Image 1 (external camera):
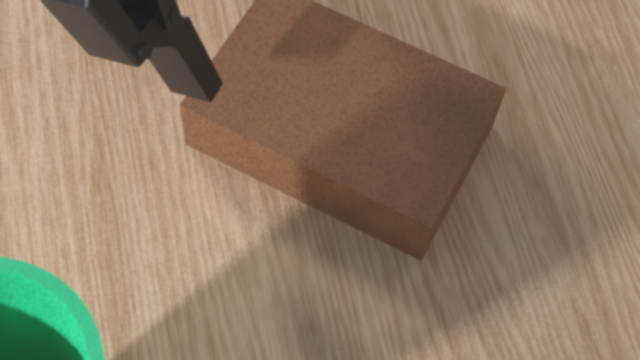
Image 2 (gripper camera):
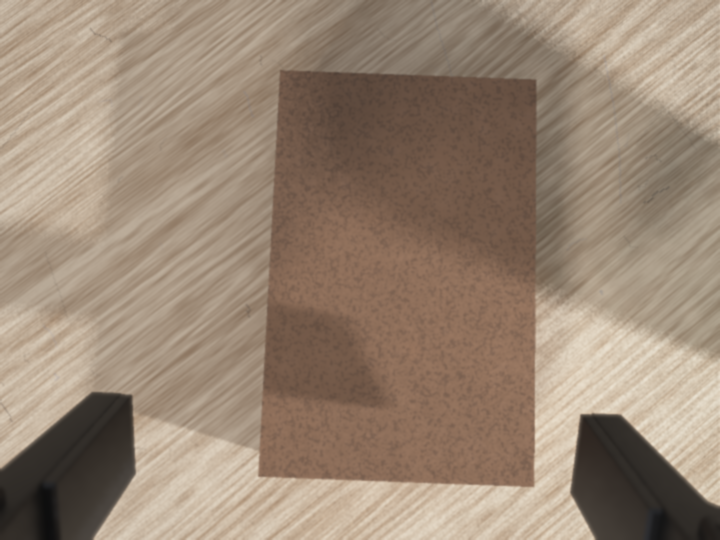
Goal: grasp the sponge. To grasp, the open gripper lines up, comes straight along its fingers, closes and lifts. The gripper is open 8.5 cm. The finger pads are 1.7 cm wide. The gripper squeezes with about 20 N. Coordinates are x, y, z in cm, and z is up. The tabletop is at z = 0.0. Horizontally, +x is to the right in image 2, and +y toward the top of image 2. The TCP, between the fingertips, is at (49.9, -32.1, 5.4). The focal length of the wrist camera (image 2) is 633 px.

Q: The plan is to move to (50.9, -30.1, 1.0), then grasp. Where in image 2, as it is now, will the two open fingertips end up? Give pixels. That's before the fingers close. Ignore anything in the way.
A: (232, 334) and (553, 347)

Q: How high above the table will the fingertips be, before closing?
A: 1.0 cm

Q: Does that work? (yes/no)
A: yes
